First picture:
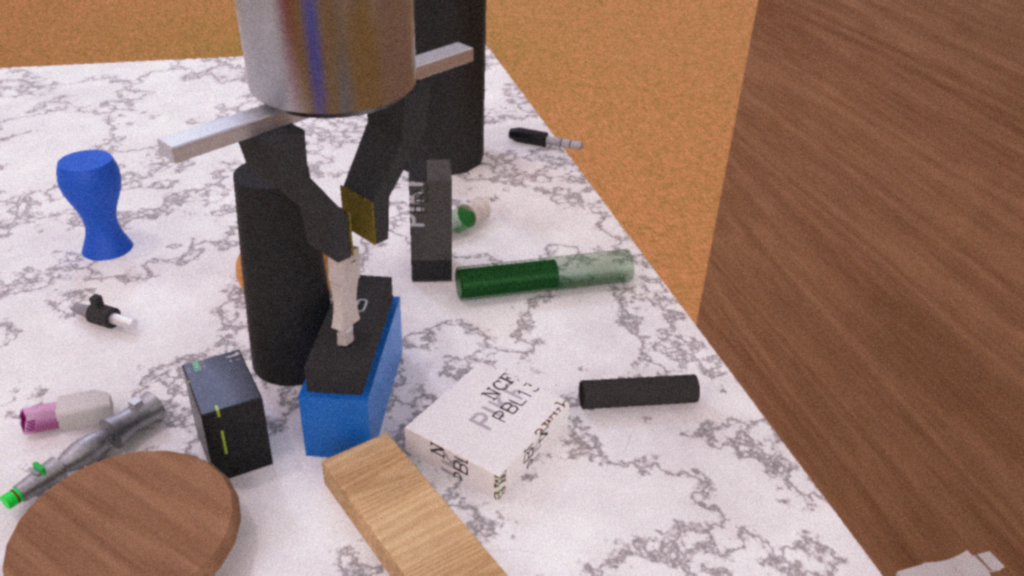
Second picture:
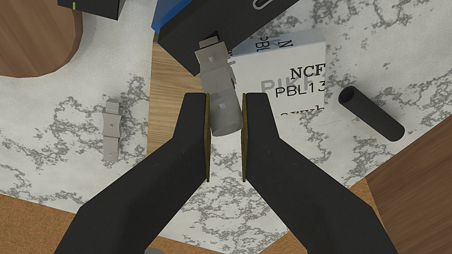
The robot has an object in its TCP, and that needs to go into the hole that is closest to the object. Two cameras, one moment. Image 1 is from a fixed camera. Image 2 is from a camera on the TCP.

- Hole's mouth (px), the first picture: (347, 341)
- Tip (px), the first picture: (346, 342)
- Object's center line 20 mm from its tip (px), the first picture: (345, 301)
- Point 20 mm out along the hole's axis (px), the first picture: (344, 304)
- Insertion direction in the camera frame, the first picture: [-0.03, 0.84, 0.55]
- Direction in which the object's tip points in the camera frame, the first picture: [-0.05, 0.90, 0.44]
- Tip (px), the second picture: (209, 42)
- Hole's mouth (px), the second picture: (211, 39)
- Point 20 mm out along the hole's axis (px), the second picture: (211, 65)
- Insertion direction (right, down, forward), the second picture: [-0.03, -0.69, 0.72]
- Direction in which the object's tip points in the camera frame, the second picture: [-0.14, -0.63, 0.76]
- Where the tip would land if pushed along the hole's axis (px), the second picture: (209, 41)
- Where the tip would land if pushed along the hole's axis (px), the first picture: (346, 343)
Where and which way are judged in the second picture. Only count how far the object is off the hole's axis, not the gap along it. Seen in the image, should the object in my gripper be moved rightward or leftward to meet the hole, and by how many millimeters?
Rightward, 1.2 mm
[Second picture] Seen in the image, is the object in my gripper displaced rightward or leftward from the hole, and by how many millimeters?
Leftward, 1.2 mm
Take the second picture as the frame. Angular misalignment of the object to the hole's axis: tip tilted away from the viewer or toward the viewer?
Away
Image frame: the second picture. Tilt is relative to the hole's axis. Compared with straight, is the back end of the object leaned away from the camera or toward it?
Toward the camera
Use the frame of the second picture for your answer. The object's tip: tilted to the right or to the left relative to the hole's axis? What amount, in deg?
6 degrees left
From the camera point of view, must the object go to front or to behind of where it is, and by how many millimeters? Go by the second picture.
To front, 1.0 mm
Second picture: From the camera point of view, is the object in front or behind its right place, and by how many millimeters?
Behind, 1.0 mm
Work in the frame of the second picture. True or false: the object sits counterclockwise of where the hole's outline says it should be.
False.
